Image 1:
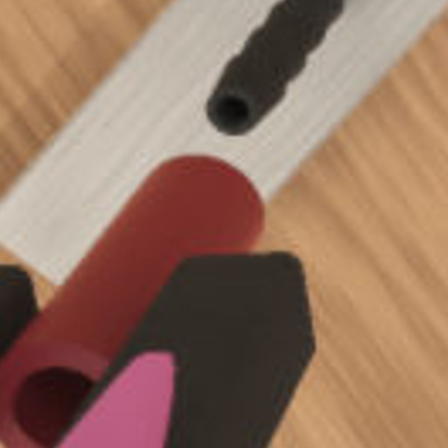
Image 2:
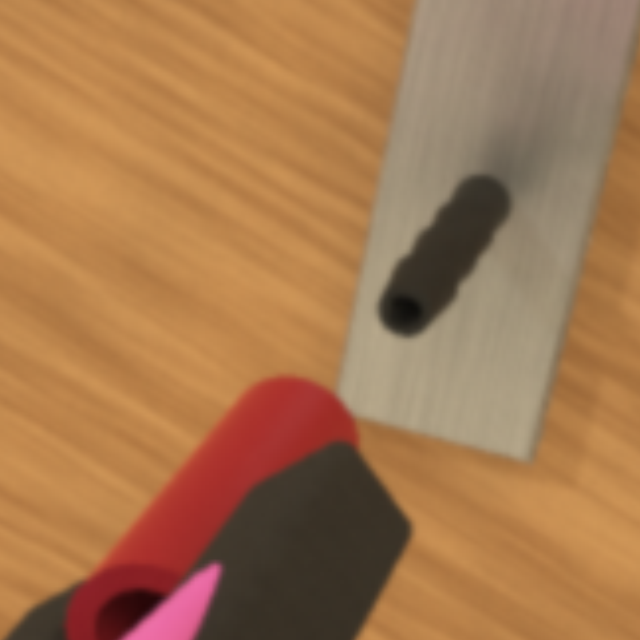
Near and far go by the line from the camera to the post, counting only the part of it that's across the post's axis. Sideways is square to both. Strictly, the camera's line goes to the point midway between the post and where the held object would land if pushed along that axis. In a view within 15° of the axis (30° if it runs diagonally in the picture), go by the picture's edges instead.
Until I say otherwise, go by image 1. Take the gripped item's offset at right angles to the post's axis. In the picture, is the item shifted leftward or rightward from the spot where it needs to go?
It's shifted rightward.
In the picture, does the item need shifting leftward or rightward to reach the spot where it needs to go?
It needs shifting leftward.
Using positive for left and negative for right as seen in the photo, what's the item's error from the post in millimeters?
-2.9 mm
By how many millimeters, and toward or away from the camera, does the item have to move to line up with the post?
2.6 mm away from the camera.
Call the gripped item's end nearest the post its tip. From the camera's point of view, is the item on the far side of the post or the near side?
The near side
